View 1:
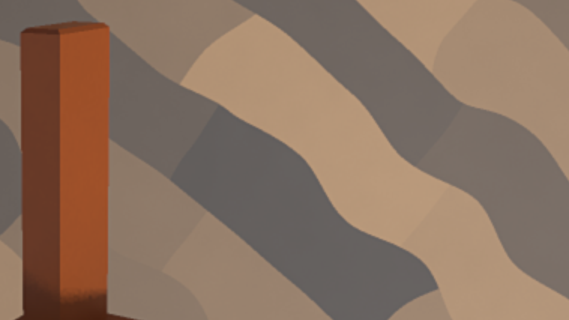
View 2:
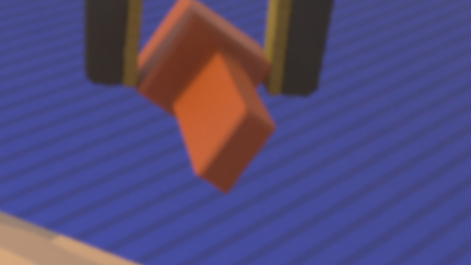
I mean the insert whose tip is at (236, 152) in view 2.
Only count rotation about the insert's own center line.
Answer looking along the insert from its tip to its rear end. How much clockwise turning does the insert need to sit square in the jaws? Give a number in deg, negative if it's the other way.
-31.0

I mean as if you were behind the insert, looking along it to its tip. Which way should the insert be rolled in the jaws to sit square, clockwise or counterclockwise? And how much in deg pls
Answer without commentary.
clockwise, 31.0°
